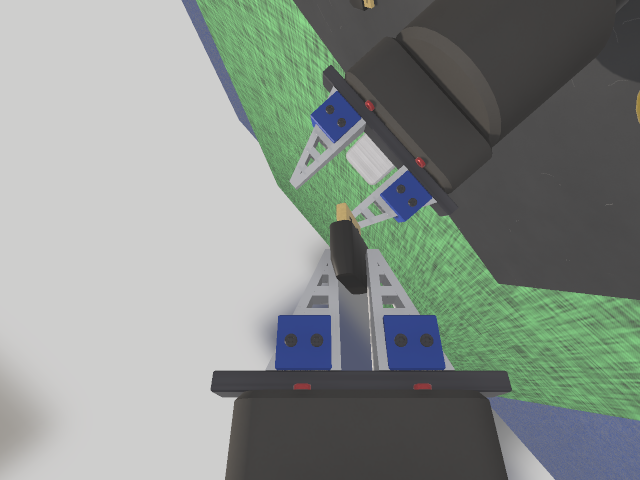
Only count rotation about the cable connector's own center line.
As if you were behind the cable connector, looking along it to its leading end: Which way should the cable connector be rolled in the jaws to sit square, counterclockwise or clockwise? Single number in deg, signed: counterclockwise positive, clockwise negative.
-23
